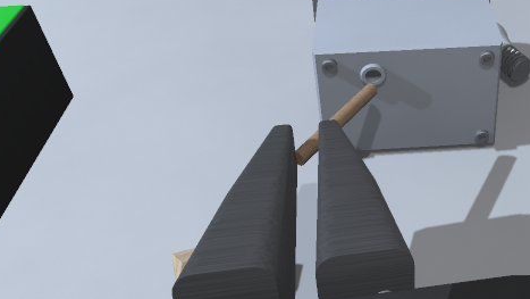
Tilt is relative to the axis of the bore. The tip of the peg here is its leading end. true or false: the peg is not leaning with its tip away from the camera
false
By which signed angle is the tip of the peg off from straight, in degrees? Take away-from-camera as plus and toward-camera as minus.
+3°
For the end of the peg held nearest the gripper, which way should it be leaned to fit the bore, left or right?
right
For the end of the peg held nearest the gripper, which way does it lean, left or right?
left
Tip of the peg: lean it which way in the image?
Left
